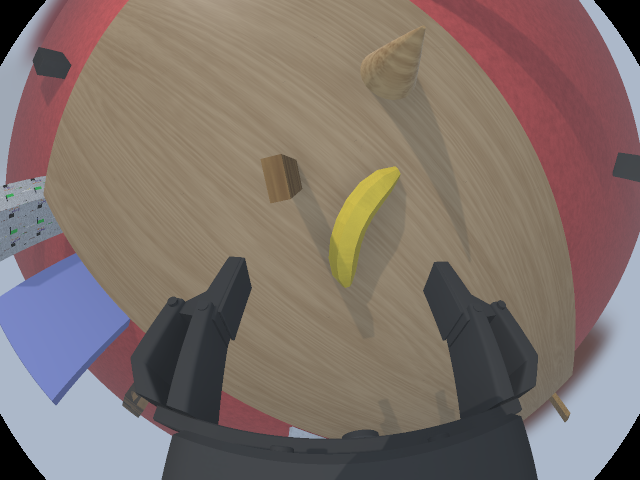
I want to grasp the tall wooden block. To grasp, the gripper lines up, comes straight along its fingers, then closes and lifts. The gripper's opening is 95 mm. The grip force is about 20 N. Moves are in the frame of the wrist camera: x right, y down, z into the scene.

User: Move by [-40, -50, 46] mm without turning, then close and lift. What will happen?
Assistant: It's held firmly, and lifts cleanly.

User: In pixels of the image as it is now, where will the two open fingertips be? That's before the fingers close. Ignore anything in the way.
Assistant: [219, 196] and [346, 196]
